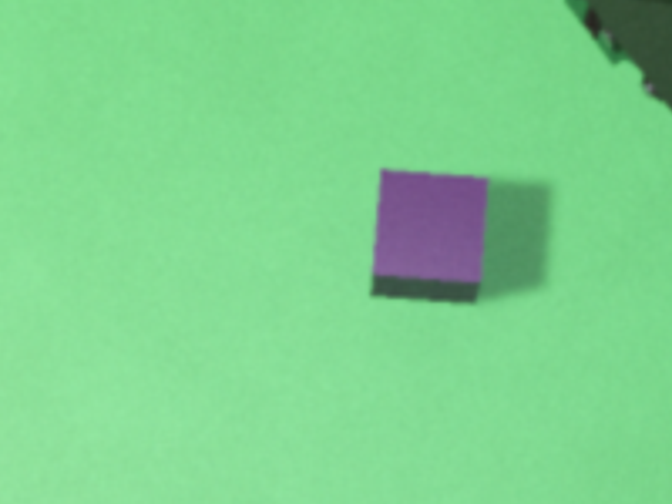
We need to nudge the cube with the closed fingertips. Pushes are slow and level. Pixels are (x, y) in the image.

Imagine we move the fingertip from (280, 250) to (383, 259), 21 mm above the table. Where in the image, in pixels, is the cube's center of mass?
(428, 237)

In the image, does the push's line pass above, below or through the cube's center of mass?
Below it

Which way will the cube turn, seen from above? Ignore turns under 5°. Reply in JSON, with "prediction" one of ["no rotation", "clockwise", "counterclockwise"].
{"prediction": "counterclockwise"}
